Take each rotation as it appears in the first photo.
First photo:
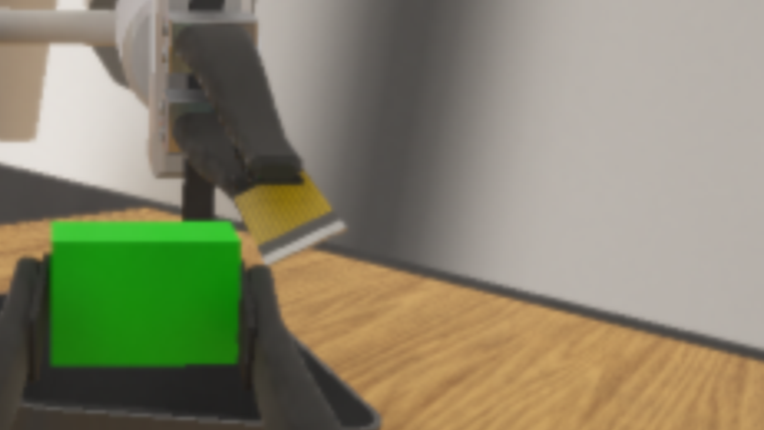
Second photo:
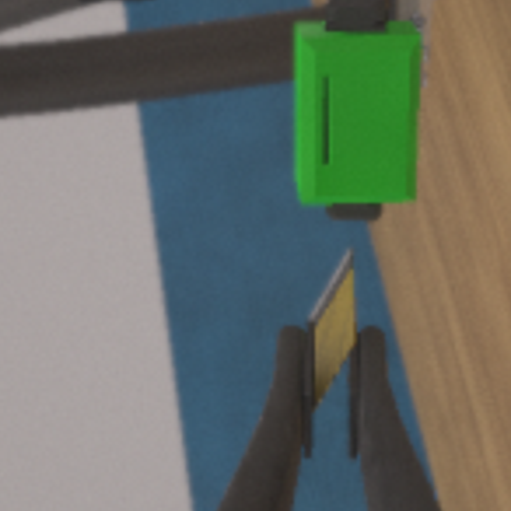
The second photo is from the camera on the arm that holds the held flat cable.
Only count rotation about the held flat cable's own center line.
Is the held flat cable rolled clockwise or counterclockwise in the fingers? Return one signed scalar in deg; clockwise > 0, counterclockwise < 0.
-28
